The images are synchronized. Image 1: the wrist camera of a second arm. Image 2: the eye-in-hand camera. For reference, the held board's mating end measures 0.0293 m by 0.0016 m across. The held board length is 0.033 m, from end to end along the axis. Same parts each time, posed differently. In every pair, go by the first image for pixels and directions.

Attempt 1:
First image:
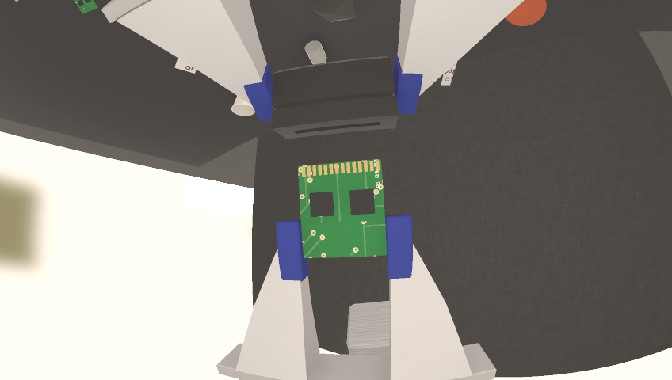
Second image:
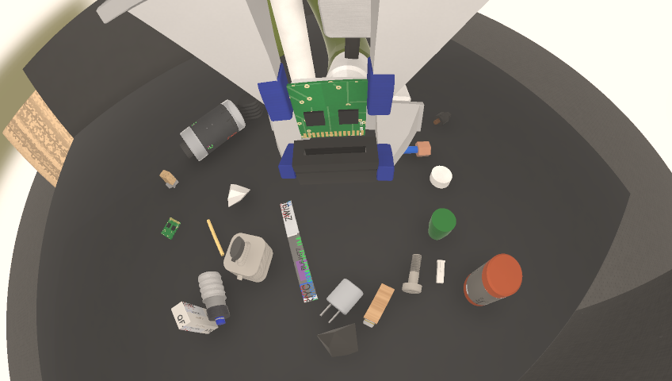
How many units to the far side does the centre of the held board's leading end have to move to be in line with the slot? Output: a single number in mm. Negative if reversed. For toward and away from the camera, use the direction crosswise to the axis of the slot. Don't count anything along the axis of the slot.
0.0
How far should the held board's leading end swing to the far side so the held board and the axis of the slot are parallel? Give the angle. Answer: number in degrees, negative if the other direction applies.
0
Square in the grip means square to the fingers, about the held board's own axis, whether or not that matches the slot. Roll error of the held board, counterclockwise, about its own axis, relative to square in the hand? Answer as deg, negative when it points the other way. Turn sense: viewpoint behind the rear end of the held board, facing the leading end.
0
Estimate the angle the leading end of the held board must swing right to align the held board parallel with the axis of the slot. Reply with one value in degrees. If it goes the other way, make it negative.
0
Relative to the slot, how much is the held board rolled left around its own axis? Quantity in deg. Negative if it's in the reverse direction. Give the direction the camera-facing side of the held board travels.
0
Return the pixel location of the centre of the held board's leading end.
(338,162)
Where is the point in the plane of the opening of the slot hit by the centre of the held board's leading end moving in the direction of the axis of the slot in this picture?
(336,127)
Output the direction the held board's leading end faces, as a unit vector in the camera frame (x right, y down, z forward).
[-0.06, -1.00, 0.05]

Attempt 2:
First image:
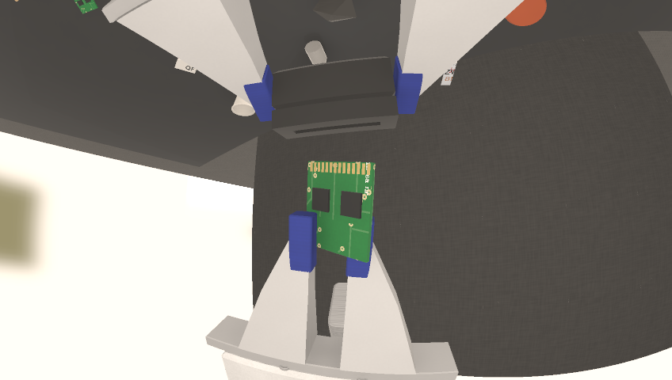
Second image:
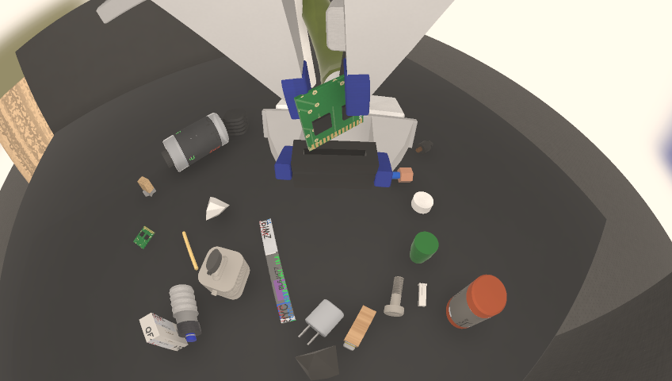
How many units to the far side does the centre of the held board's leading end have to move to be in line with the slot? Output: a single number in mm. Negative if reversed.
-0.3
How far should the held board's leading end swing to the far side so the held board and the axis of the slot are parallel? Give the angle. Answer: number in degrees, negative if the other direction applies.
8
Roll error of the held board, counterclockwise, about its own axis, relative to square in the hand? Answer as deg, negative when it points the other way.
32
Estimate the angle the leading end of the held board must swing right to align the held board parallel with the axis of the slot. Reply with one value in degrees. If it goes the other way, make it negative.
-6
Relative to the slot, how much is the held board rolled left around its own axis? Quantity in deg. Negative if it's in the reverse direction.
32
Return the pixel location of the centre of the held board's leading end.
(338,161)
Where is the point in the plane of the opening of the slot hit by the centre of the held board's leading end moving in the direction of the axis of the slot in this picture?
(336,127)
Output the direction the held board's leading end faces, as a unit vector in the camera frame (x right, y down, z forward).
[0.04, -0.99, -0.09]
